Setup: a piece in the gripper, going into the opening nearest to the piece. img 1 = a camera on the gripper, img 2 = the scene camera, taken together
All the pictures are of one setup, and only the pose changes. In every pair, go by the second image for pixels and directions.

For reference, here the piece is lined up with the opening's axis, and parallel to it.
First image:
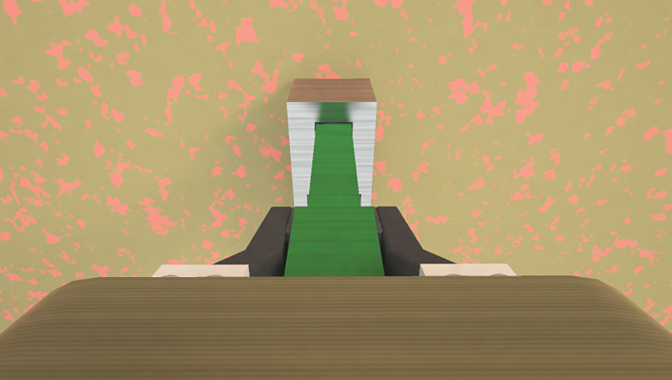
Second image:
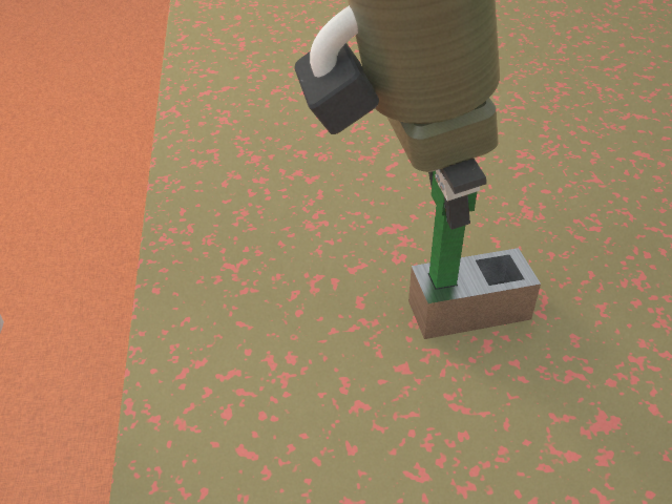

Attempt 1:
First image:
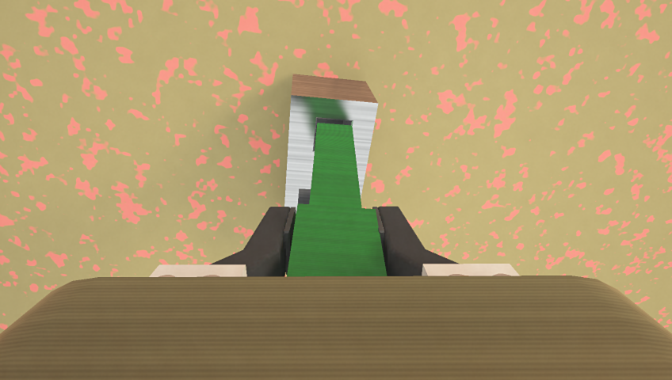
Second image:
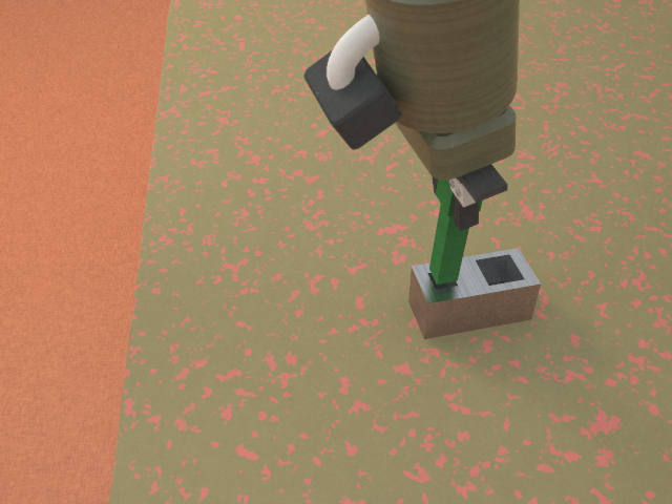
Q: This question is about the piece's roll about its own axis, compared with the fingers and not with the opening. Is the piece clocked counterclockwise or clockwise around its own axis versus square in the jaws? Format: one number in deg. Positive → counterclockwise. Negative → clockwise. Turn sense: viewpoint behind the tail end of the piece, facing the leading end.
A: -5
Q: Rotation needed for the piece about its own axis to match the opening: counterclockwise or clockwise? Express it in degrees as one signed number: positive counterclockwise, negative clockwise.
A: -2
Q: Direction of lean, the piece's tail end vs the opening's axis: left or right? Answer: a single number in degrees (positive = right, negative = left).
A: 3
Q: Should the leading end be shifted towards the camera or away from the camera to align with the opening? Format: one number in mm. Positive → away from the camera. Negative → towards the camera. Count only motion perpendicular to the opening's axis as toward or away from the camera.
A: 0.0
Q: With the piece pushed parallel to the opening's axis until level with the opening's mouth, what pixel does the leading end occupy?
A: x=442, y=279
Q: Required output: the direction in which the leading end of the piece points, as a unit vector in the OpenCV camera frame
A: [-0.02, 0.69, 0.72]

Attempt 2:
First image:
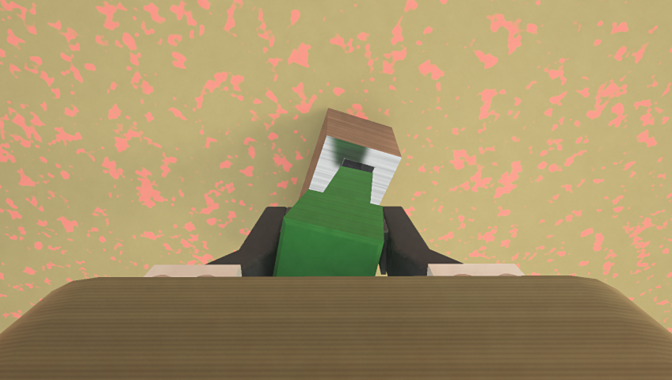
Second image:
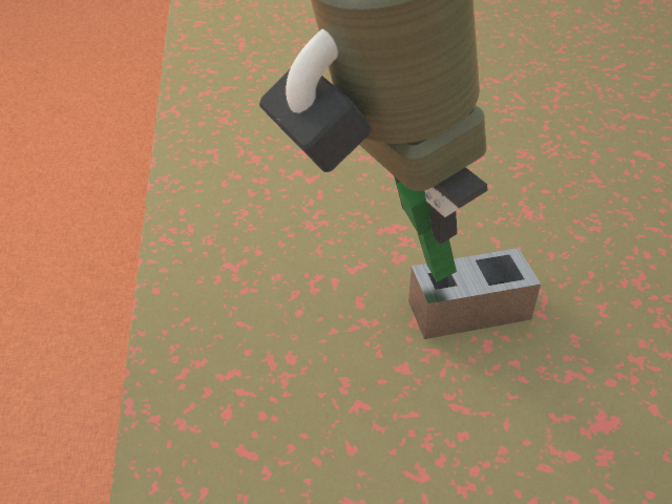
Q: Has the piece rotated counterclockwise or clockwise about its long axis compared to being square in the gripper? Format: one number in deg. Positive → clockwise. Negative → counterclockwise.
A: 12
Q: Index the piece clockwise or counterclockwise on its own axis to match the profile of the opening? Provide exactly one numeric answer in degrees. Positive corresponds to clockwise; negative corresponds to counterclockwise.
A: 7
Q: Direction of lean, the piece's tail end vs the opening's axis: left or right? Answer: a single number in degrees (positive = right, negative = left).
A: -10
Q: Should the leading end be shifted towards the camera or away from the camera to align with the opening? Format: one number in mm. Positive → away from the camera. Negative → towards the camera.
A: 3.0
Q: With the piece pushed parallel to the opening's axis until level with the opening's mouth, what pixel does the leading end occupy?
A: x=440, y=282
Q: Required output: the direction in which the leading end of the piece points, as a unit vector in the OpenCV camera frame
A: [0.25, 0.50, 0.83]

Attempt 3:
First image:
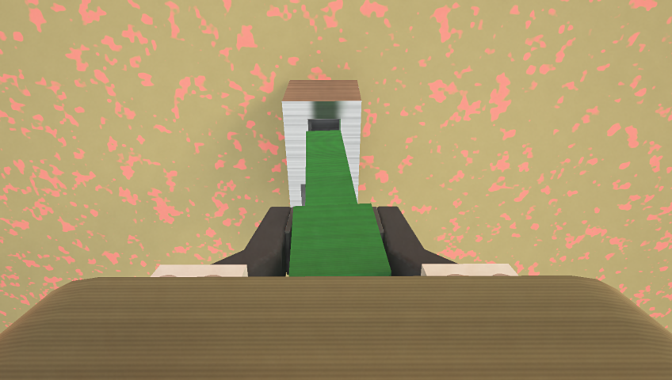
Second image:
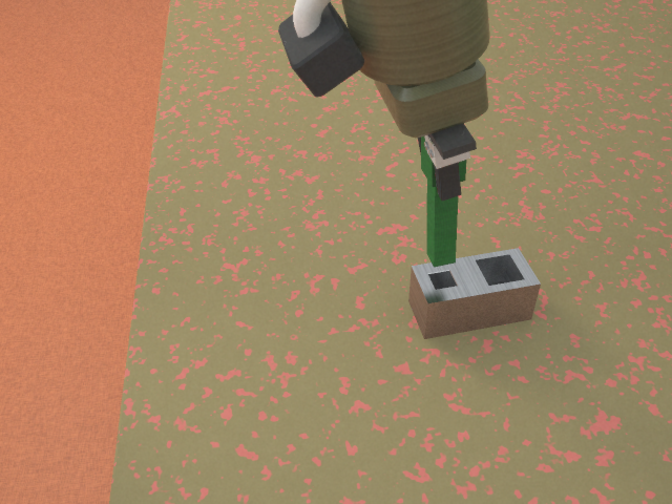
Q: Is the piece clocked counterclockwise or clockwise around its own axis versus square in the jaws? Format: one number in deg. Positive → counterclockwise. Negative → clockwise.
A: 0
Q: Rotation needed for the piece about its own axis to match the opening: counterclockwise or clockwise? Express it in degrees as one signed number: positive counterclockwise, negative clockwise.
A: 0
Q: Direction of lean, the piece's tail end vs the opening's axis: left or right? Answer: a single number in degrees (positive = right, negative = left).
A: -4
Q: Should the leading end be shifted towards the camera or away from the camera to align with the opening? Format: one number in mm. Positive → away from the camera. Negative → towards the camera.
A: 1.0
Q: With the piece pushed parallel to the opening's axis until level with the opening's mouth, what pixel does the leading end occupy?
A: x=438, y=279
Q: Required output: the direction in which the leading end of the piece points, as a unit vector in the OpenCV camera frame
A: [0.08, 0.77, 0.64]
